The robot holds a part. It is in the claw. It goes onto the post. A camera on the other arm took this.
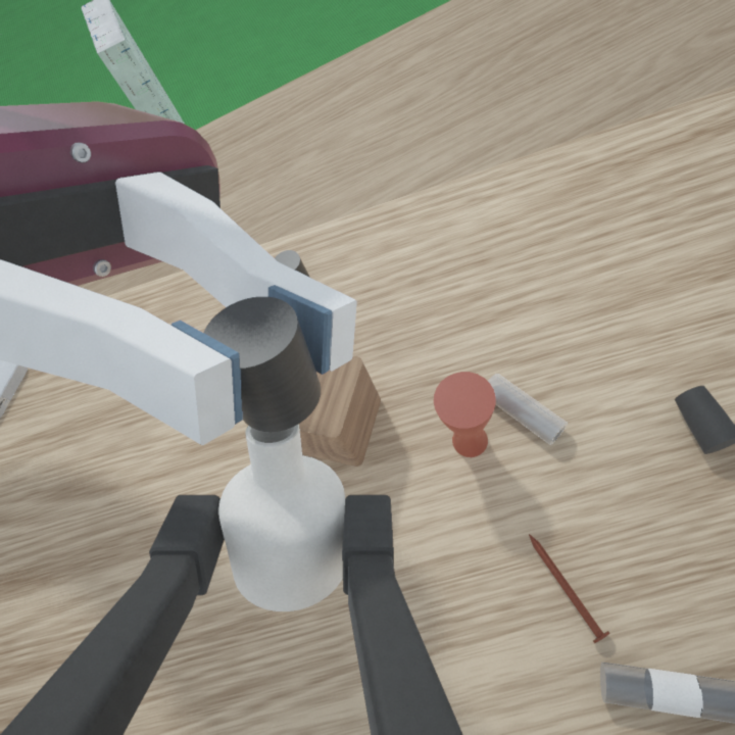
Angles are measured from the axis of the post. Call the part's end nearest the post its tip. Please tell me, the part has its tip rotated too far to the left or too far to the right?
Too far to the right.
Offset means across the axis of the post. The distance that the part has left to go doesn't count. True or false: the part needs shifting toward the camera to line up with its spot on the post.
True
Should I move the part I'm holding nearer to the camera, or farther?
I should move it nearer.
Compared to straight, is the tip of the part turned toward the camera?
No
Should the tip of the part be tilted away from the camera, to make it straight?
No
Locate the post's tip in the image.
(272,428)
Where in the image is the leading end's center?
(279,396)
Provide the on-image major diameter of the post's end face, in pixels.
54
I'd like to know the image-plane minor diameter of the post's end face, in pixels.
33
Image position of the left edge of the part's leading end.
(238,408)
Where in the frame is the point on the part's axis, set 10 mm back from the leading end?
(265,364)
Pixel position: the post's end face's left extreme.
(245,432)
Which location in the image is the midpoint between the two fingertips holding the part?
(286,365)
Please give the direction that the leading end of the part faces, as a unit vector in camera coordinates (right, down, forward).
[0.15, 0.63, 0.76]
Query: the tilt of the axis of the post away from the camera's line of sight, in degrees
51
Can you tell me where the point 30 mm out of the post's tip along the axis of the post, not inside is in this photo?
(252,292)
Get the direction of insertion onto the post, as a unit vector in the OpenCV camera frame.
[0.02, 0.84, 0.55]
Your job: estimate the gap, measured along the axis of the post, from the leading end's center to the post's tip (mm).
6.3
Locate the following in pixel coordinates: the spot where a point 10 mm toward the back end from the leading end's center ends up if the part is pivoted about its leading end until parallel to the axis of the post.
(274,354)
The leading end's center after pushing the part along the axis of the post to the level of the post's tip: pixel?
(282,421)
